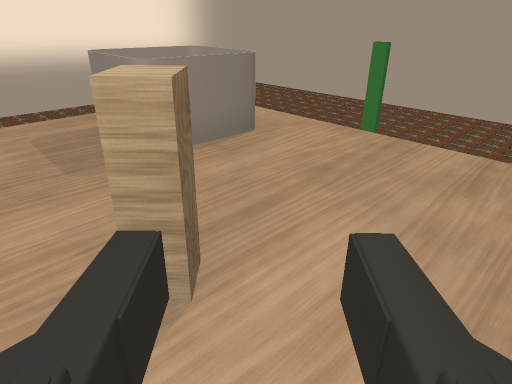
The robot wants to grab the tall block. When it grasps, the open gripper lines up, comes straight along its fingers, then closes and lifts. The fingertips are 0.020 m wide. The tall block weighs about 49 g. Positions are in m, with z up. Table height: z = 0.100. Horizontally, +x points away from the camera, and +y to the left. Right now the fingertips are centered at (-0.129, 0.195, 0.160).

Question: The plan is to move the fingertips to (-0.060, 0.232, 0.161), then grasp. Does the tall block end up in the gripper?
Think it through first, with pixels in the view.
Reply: Open fingertips: (113, 160) and (217, 161)
Their height above the table: 0.061 m
Way in: clear.
The fingers overlap it by 0.017 m from their tips.
Width at the pads: 0.027 m
Once gripped, the pads press on it head-on.
Weight: about 49 g
Center of mass: (157, 189)
The pads can hold that.
Answer: Yes
